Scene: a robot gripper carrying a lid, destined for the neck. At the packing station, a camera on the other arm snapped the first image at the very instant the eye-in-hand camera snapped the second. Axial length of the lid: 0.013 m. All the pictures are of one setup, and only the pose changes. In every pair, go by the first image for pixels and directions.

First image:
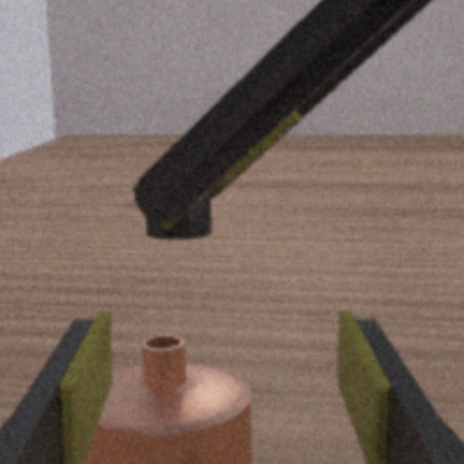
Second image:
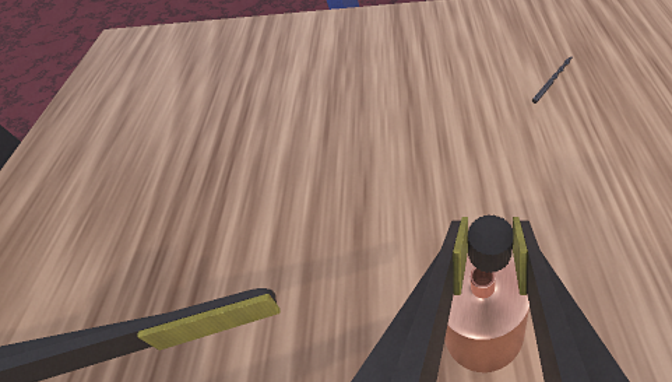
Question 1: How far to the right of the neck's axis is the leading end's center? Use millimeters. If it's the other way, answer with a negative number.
5.3
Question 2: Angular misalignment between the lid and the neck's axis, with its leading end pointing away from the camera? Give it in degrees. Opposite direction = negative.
-2

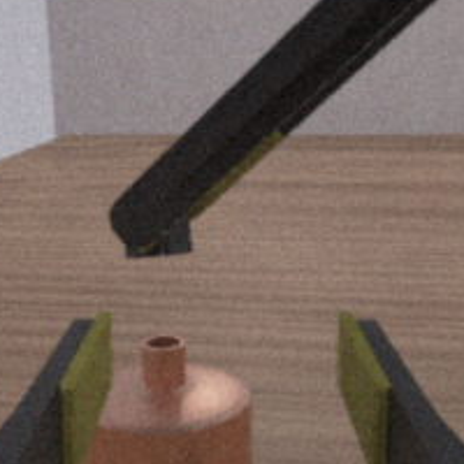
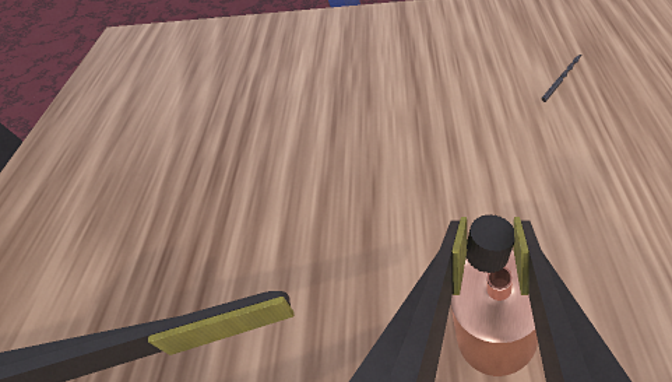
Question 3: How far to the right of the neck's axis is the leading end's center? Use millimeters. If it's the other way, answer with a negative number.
0.1
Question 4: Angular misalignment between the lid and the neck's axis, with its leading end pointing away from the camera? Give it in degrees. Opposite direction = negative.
-12

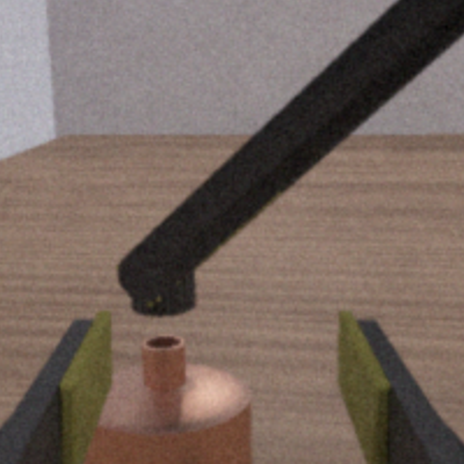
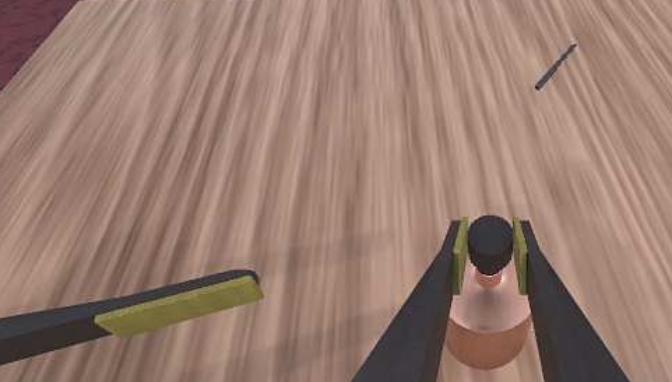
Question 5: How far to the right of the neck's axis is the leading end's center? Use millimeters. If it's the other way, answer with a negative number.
0.7
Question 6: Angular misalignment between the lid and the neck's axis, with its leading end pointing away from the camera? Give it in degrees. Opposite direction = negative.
2

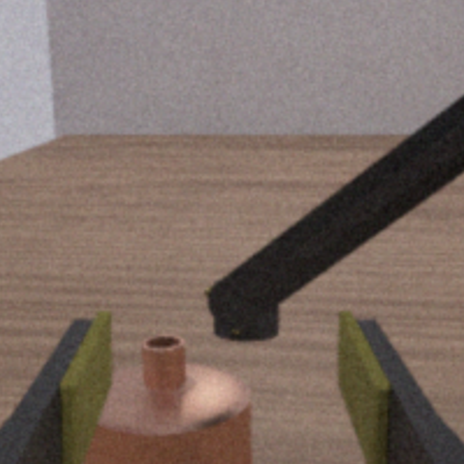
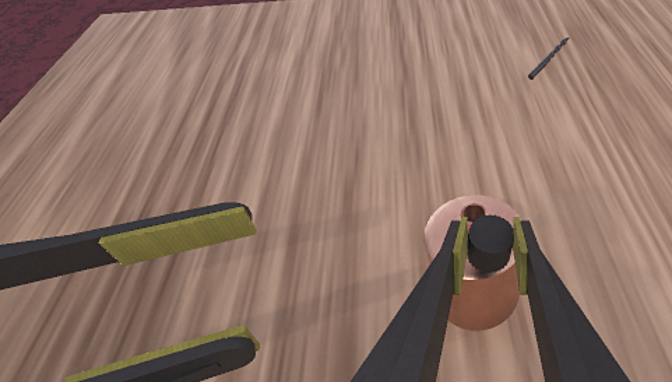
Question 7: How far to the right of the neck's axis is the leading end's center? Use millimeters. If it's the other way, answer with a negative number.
21.2
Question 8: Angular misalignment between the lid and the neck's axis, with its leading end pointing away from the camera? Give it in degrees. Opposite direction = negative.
-5

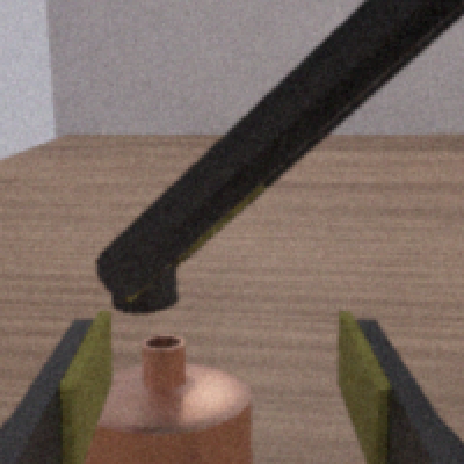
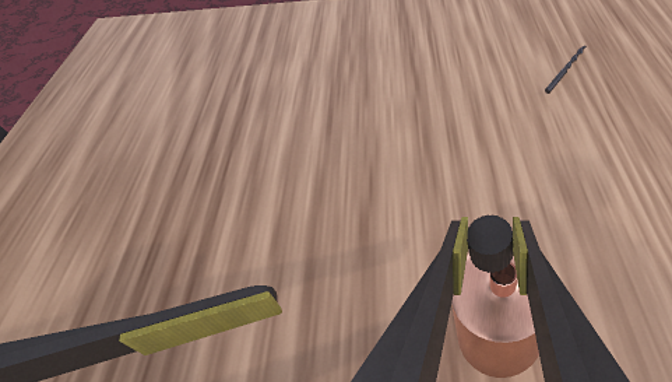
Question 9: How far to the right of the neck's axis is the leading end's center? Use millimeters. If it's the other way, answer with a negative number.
-3.9
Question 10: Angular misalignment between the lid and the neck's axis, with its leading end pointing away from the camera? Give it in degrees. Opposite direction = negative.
3
